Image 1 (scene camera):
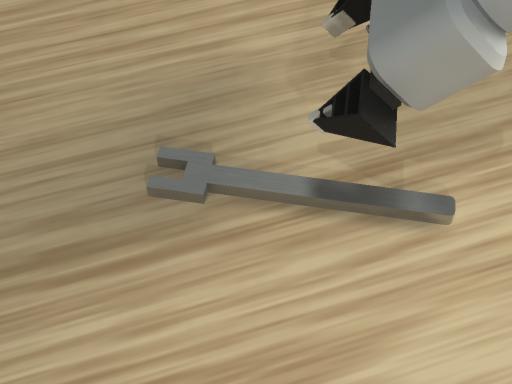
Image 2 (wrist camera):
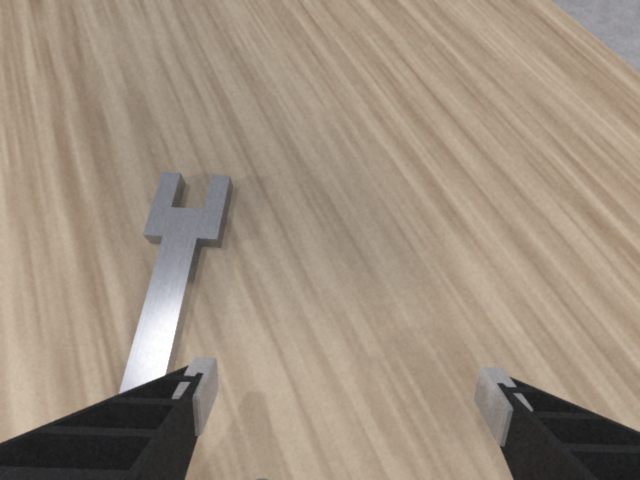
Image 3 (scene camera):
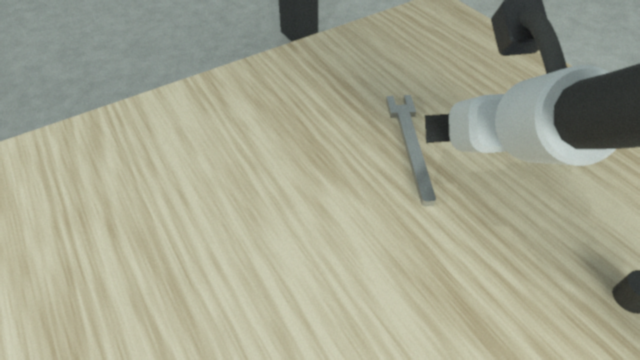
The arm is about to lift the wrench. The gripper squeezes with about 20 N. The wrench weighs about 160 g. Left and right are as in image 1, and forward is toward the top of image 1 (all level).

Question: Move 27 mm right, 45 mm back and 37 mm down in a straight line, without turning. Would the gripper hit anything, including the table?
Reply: Yes.
